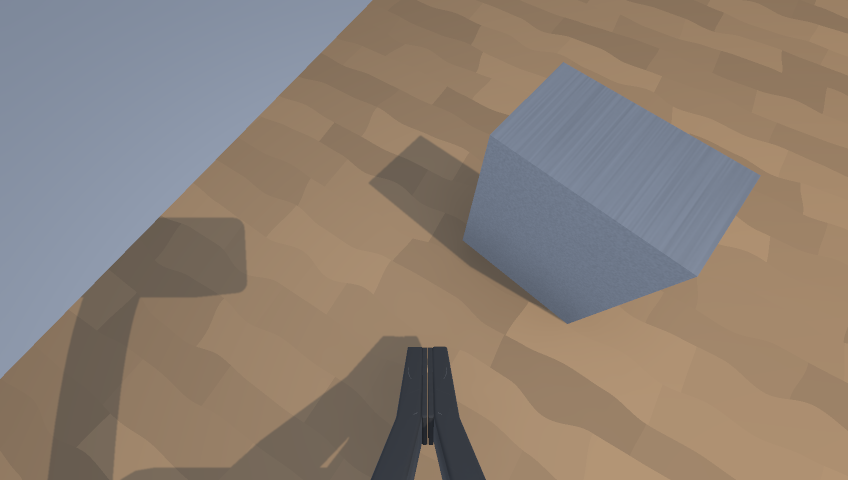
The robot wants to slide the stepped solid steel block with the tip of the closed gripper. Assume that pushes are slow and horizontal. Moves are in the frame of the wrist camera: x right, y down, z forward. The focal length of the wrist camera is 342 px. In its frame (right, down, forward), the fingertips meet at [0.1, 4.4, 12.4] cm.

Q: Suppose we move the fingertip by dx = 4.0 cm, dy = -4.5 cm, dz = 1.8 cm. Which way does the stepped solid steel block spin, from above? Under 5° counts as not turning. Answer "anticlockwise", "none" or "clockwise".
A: clockwise

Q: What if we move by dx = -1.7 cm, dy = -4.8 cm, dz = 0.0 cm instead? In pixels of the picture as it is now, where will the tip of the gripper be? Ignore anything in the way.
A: [381, 227]

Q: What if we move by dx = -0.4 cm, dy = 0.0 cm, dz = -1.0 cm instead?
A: [415, 370]
